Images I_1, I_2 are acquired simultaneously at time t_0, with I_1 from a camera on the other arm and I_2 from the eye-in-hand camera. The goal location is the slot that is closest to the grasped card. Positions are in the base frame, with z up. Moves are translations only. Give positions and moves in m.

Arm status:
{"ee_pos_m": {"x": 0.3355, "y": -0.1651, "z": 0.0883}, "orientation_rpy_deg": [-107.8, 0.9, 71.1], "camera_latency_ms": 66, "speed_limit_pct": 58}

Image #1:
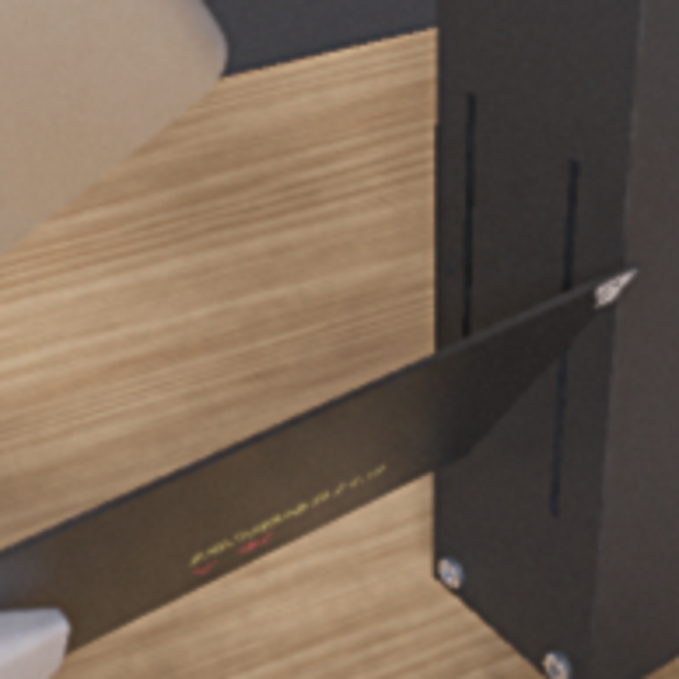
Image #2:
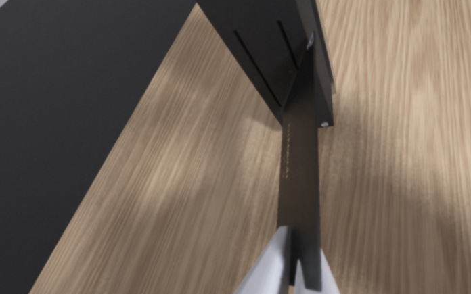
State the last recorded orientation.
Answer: [-107.8, 0.9, 71.1]
